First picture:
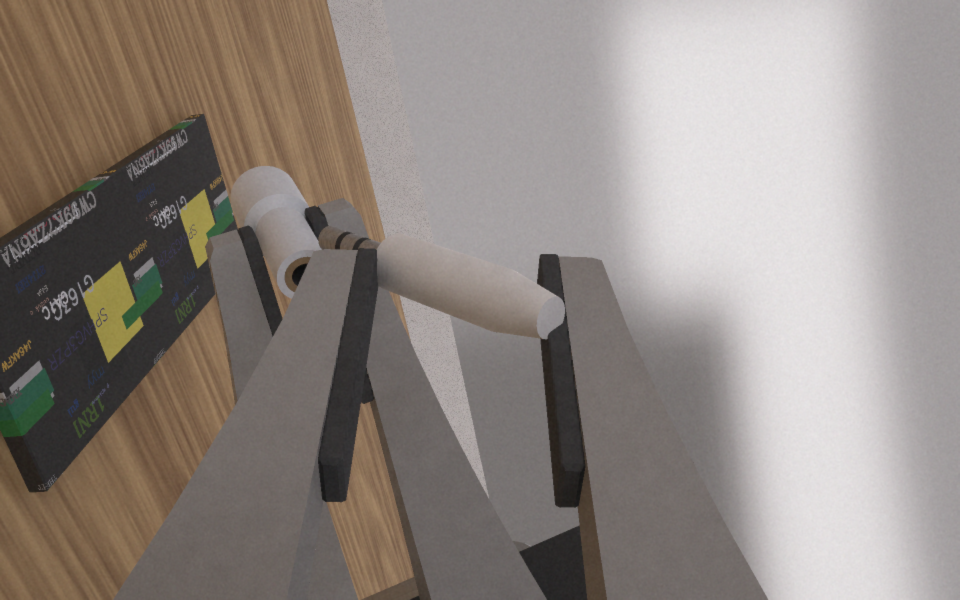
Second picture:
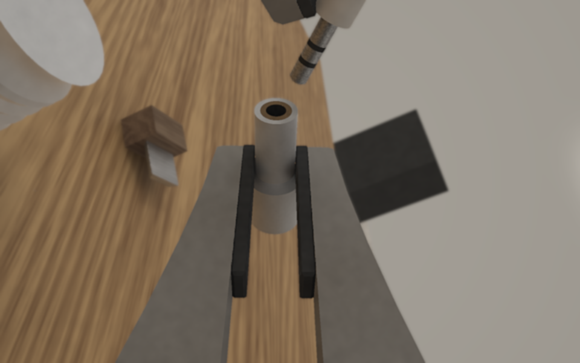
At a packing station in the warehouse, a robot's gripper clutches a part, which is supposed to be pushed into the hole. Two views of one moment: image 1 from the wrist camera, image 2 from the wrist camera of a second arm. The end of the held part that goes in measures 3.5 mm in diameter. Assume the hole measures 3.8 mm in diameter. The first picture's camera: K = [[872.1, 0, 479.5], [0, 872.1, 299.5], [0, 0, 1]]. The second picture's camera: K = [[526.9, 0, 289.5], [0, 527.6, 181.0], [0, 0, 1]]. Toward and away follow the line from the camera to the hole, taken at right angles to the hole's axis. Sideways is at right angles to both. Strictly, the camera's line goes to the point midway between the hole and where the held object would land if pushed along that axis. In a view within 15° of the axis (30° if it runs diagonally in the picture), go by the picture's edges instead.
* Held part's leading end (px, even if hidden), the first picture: [326, 237]
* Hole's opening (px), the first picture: [305, 275]
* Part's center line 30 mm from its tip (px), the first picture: [487, 295]
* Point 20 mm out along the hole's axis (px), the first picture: [344, 349]
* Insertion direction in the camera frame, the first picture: [-0.40, -0.48, 0.78]
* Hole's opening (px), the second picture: [276, 110]
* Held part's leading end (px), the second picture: [296, 80]
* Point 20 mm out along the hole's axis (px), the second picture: [277, 7]
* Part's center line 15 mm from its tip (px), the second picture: [335, 11]
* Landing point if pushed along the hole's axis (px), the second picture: [296, 91]
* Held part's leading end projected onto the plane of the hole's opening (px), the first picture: [321, 229]
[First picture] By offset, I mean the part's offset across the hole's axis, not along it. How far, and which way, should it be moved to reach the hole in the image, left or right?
5.1 mm left
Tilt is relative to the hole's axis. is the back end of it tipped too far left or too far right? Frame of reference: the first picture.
right
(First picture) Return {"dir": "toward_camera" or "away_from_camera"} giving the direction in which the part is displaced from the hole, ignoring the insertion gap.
{"dir": "toward_camera"}
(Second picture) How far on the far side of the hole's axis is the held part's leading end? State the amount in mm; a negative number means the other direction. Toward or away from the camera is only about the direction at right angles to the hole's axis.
6.2
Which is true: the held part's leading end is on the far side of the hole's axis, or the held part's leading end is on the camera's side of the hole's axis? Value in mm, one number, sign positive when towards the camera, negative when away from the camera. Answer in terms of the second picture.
-6.2
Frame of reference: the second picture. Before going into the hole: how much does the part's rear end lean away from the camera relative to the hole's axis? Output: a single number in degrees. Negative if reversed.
4
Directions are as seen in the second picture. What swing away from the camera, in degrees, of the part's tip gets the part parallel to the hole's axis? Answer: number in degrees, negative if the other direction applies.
4
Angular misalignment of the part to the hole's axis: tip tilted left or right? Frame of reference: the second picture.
Left
